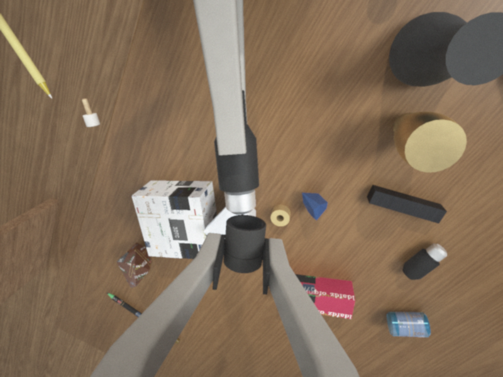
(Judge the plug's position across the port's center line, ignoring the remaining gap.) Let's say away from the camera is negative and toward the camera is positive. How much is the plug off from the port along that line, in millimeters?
-11 mm
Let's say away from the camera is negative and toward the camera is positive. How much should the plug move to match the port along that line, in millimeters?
+11 mm
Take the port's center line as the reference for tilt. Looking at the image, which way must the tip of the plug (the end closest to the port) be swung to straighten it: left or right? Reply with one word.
left
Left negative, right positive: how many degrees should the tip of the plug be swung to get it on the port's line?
-9°
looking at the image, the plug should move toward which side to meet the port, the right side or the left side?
the right side
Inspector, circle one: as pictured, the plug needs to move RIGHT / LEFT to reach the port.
Right
